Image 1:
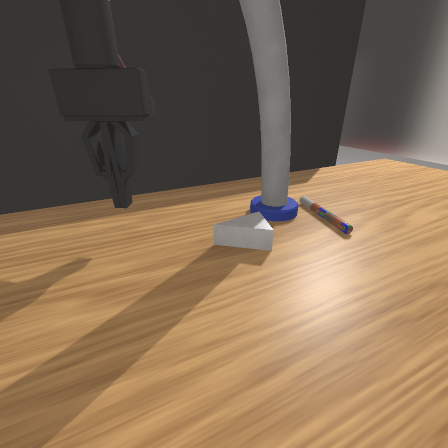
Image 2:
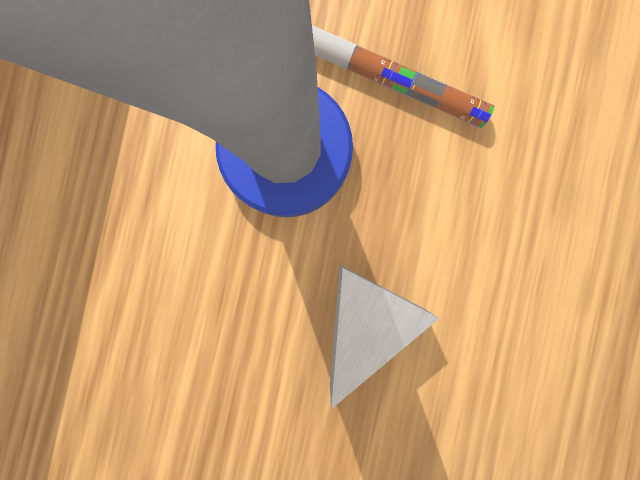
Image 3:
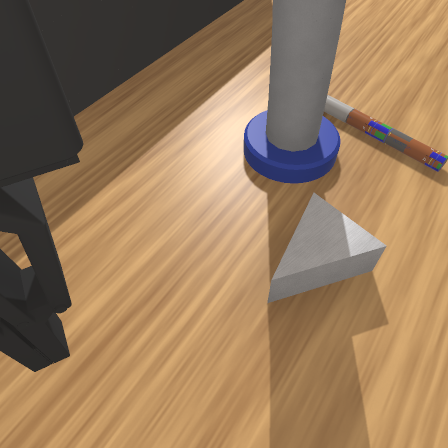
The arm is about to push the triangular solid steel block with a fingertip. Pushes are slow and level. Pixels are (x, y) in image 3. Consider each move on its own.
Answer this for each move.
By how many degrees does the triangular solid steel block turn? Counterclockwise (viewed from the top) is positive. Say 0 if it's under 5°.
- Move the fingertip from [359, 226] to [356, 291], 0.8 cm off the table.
-44
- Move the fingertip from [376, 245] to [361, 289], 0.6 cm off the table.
-47
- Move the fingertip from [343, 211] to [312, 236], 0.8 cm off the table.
19
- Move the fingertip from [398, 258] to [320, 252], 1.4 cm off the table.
-14
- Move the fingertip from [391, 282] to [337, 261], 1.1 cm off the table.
9
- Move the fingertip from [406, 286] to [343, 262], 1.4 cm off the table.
9
